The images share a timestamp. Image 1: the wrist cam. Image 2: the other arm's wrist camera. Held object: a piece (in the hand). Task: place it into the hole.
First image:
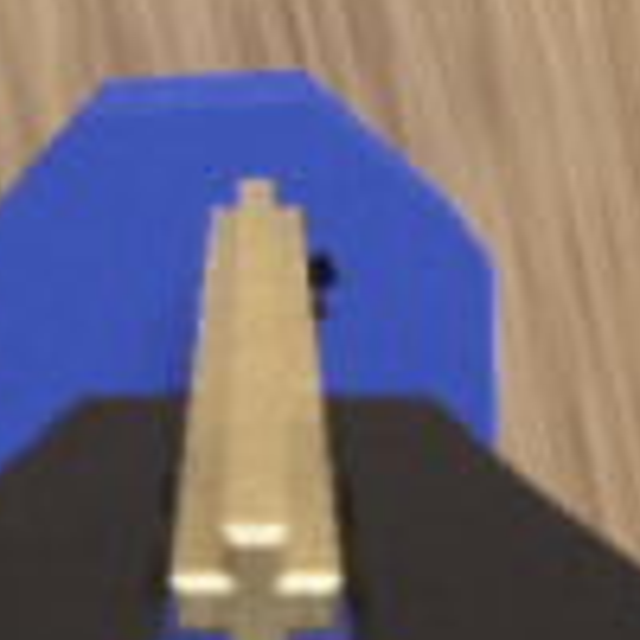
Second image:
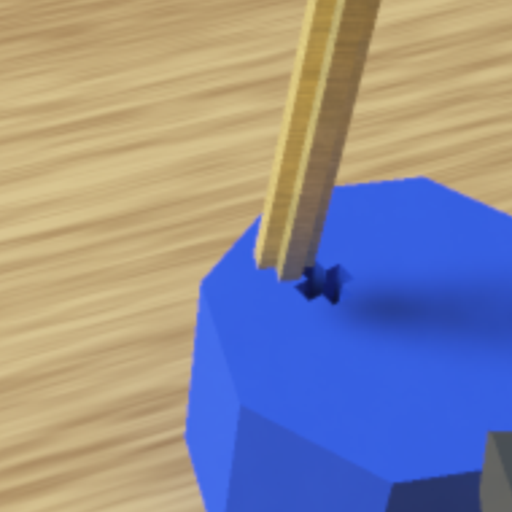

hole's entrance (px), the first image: (292, 285)
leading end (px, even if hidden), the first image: (256, 222)
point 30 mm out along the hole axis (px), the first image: (302, 358)
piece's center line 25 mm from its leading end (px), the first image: (256, 290)
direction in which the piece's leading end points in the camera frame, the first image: [0.00, -0.14, 0.99]
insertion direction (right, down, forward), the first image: [-0.01, -0.09, 1.00]
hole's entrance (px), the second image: (324, 282)
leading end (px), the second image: (283, 262)
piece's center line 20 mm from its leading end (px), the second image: (306, 163)
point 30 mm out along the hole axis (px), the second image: (351, 137)
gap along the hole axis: 9.4 mm
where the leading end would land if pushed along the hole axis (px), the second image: (276, 305)
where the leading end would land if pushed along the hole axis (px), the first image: (255, 205)
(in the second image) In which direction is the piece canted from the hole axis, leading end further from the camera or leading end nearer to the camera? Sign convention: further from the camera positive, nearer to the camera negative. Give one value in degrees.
-0.6
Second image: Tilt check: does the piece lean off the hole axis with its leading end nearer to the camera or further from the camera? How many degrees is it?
0.6 deg nearer
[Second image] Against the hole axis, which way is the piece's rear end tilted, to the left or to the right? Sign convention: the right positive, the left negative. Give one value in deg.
3.0
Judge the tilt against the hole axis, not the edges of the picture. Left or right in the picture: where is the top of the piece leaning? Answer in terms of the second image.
Right
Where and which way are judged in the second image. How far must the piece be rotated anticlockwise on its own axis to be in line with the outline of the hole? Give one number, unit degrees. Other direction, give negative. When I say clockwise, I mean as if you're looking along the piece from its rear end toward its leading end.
25.7
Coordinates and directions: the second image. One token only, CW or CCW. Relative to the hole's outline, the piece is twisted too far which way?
CW
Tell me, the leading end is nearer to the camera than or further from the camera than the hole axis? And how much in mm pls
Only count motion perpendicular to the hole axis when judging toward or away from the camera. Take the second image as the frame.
6.6 mm nearer
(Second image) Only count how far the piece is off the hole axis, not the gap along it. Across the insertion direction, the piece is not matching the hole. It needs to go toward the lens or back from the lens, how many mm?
Back from the lens, 6.6 mm.
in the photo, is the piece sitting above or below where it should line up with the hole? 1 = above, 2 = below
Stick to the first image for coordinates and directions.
1
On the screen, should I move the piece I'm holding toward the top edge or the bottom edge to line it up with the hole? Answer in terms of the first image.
bottom
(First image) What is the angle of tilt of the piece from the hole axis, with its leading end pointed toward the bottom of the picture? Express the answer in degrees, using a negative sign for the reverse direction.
-3.0
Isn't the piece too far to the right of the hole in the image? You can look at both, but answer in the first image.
No
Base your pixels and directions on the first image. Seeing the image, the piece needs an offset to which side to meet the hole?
The right
